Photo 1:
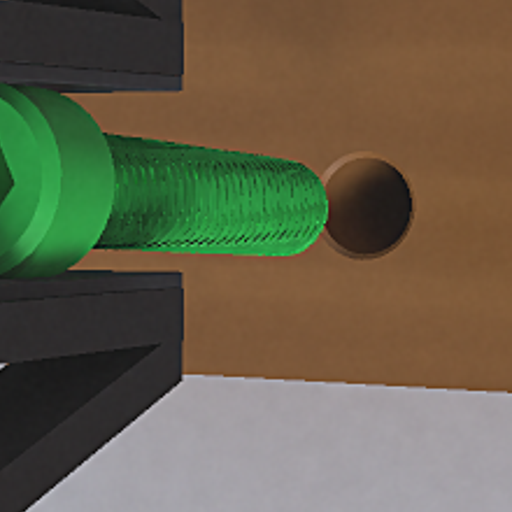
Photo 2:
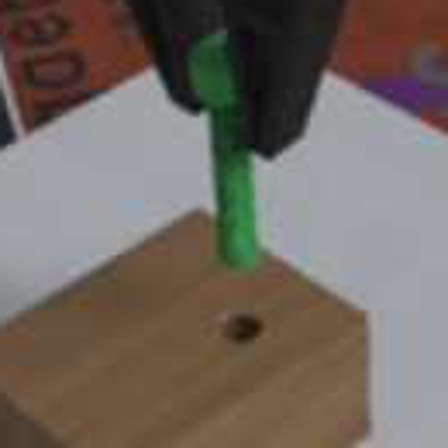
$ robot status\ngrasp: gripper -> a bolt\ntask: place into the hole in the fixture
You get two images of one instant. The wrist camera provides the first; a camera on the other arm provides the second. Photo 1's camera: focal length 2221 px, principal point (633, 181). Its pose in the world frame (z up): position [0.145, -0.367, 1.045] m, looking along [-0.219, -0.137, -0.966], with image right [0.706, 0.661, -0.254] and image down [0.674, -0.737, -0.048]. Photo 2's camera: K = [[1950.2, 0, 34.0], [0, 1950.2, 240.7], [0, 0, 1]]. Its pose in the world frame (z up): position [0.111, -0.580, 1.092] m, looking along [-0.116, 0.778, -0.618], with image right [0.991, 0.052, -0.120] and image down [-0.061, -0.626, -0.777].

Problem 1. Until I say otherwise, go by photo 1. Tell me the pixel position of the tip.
(285, 207)
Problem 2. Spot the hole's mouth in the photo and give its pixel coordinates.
(364, 205)
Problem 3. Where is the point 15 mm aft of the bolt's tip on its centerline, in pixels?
(147, 195)
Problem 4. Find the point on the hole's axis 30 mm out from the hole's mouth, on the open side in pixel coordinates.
(103, 179)
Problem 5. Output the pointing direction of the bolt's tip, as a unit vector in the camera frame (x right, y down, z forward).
[0.25, 0.05, 0.97]
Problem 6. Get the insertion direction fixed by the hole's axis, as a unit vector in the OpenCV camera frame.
[0.25, 0.05, 0.97]
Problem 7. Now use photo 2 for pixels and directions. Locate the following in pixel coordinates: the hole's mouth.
(239, 326)
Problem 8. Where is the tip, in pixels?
(239, 257)
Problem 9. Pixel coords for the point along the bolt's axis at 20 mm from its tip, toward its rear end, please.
(229, 123)
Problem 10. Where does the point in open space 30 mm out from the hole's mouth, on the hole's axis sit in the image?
(225, 133)
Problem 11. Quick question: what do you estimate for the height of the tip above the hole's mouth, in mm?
11.5
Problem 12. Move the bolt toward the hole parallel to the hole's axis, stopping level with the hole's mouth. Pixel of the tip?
(244, 327)
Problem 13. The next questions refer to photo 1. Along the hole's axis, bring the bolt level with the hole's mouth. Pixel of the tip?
(368, 215)
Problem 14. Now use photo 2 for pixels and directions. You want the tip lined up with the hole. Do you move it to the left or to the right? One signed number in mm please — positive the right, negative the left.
-0.6
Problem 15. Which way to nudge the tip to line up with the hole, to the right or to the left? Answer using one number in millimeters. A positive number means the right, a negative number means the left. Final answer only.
-0.6
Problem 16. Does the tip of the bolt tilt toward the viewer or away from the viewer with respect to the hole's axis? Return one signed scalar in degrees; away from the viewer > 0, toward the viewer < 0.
0
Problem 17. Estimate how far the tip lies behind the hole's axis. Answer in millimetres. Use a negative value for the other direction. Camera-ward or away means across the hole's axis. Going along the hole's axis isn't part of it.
-0.2
